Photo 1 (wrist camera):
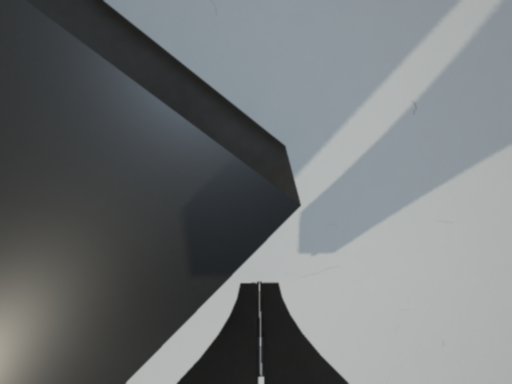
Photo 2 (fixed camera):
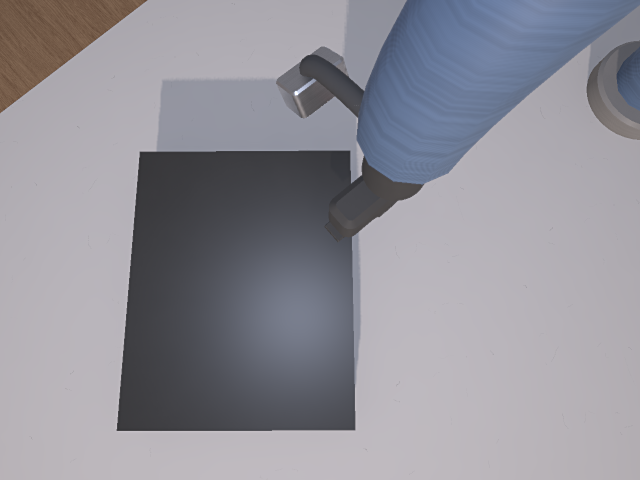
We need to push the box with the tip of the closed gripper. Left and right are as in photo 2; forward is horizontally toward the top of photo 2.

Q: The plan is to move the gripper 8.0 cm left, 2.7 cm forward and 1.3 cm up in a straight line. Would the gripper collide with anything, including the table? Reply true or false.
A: true
